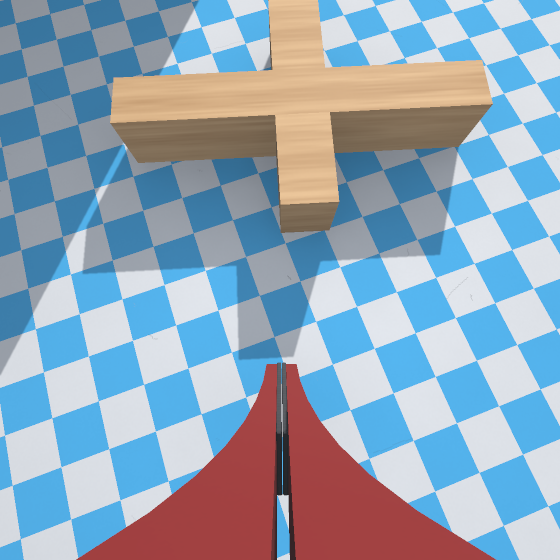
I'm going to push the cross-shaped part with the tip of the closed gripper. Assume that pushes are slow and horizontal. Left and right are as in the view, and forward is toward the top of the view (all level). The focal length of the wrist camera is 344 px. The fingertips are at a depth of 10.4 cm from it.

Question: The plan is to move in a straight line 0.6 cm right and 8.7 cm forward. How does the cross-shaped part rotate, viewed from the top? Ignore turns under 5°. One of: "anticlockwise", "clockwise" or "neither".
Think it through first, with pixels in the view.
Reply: The push goes from (281, 387) to (297, 135).
In the view, it goes mostly up.
The center of mass is at (298, 114).
The push's line passes through the center of mass.
Pushing up, through the center of mass, slides it with almost no turn.
Answer: neither

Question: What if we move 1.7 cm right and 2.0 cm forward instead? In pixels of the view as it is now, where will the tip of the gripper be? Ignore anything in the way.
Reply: (336, 319)

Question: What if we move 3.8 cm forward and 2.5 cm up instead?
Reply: (279, 237)
